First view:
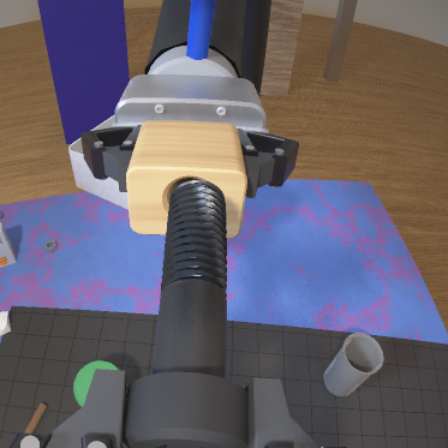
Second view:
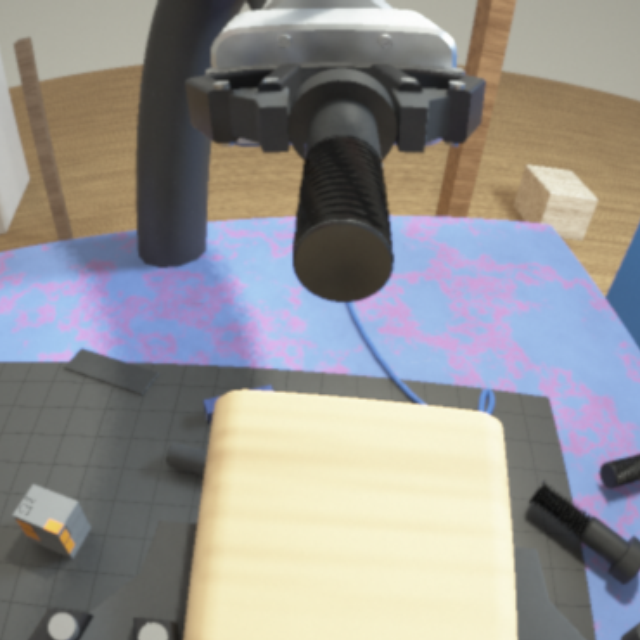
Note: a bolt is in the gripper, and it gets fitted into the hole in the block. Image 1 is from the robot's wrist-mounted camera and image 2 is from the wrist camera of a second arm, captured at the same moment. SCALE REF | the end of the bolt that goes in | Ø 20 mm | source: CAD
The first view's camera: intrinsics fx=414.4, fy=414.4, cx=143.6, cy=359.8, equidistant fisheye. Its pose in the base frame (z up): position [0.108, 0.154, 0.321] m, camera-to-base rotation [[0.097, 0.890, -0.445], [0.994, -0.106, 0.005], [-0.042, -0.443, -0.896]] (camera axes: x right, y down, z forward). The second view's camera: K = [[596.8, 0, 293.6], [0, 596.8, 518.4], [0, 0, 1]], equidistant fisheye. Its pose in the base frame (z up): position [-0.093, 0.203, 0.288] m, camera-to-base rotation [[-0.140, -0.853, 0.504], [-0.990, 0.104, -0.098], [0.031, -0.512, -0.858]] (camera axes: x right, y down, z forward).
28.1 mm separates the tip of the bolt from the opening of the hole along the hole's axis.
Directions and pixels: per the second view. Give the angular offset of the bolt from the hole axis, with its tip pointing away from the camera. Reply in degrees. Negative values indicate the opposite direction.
-10

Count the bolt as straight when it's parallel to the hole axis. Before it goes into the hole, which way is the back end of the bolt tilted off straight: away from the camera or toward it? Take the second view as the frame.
The back end is tilted 10° away from the camera.

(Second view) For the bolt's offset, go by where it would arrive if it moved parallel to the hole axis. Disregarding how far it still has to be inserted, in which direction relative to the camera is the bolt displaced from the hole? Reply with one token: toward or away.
toward

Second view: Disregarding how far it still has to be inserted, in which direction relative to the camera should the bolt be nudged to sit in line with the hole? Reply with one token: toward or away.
away

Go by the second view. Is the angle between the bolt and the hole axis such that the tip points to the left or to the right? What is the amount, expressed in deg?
1° right
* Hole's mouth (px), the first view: (190, 200)
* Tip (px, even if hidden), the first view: (197, 199)
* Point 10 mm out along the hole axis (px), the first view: (190, 213)
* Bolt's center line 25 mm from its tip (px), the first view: (195, 252)
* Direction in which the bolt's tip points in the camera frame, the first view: [0.10, -0.90, 0.43]
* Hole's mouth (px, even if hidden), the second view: (342, 442)
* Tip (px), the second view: (343, 265)
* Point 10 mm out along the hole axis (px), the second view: (344, 398)
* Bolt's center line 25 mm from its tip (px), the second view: (343, 204)
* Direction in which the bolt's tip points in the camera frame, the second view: [-0.06, 0.85, -0.52]
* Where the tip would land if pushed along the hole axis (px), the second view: (339, 385)
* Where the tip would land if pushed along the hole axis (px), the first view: (198, 163)
